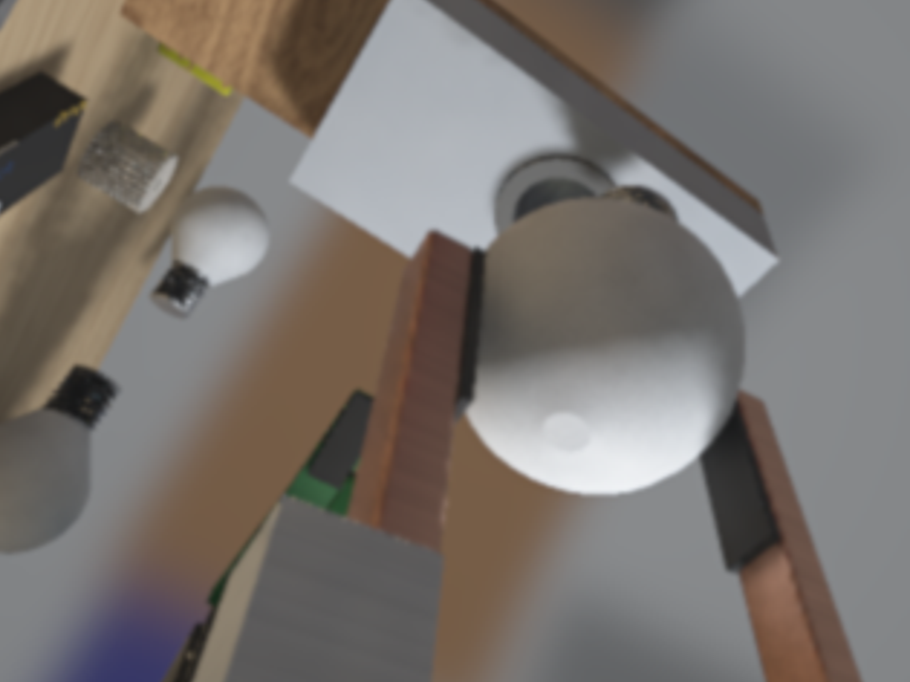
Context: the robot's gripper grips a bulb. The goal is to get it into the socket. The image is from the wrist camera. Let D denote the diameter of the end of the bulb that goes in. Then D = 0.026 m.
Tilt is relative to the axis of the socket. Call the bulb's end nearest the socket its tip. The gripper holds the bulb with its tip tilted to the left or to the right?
The tip is tilted to the right.
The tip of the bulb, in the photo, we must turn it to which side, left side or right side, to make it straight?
left
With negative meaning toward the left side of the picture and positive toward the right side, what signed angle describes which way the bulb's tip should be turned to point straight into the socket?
-9°
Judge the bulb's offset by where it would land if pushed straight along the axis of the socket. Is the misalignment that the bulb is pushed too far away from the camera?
No
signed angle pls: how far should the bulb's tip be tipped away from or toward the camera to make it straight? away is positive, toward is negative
-4°
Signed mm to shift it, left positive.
21 mm
